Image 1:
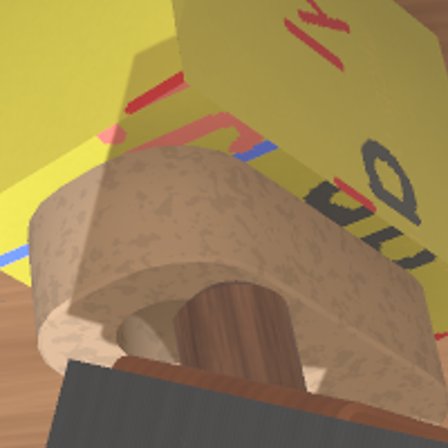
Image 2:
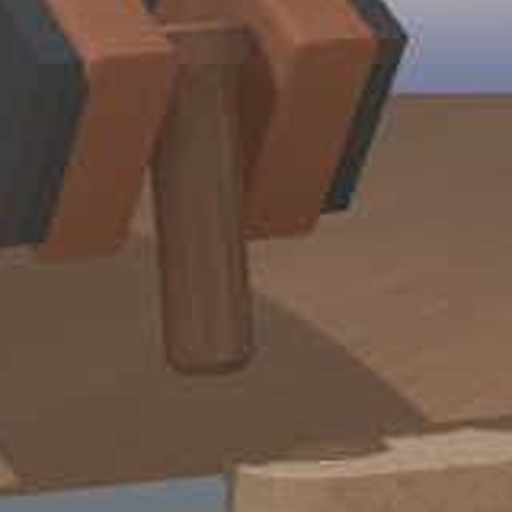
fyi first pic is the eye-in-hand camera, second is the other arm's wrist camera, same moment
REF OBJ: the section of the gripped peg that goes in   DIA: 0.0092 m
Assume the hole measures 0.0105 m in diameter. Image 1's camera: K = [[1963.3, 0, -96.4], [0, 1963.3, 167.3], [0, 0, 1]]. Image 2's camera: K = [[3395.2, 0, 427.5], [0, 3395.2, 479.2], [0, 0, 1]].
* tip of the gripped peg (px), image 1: (227, 304)
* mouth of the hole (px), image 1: (175, 332)
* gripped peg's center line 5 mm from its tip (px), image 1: (238, 355)
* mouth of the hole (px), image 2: (334, 450)
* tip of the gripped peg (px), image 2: (211, 372)
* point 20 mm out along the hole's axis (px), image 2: (326, 251)
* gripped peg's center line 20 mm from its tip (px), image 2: (196, 176)
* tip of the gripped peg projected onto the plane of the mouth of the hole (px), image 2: (214, 439)
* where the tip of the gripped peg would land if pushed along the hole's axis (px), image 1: (216, 233)
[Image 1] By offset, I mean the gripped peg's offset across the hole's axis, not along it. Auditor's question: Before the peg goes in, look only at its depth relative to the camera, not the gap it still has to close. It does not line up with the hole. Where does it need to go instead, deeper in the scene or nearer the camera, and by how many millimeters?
Deeper in the scene, 14.4 mm
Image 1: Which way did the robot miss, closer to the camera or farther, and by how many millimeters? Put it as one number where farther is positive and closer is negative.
-14.4 mm
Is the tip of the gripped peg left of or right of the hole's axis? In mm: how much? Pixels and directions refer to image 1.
right, 4.7 mm
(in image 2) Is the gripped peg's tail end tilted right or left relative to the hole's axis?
left
